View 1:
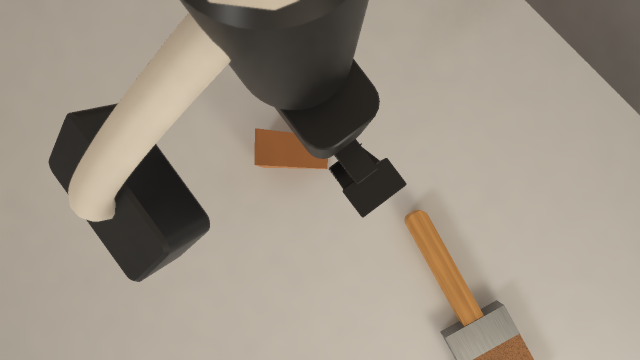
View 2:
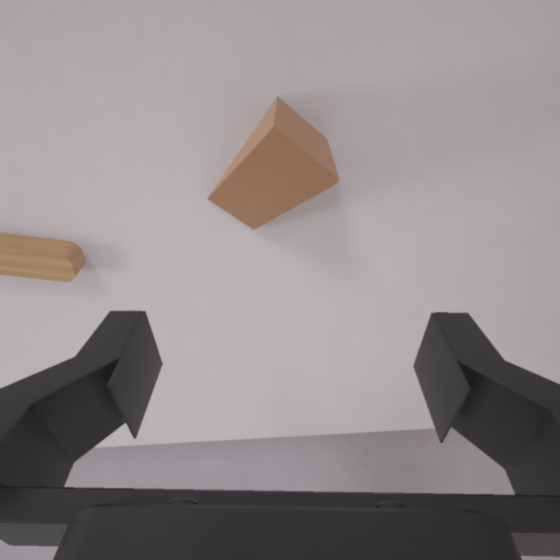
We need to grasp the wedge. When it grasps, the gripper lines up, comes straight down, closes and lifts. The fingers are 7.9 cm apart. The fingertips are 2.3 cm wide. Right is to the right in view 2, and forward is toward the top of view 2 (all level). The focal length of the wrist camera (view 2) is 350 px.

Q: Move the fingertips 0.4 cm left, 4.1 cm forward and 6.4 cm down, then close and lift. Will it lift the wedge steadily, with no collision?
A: Yes

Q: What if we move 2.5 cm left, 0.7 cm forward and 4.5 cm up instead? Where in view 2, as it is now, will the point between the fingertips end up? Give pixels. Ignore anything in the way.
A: (151, 492)

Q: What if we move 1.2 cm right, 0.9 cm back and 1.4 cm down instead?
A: (321, 327)

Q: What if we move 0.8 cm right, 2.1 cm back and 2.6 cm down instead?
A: (305, 328)

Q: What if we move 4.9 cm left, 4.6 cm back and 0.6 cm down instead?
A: (161, 408)

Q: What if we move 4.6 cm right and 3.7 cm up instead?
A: (503, 473)

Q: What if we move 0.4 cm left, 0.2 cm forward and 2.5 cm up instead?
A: (271, 410)

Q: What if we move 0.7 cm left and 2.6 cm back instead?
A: (266, 392)

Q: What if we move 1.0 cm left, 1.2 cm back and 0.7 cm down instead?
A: (258, 349)
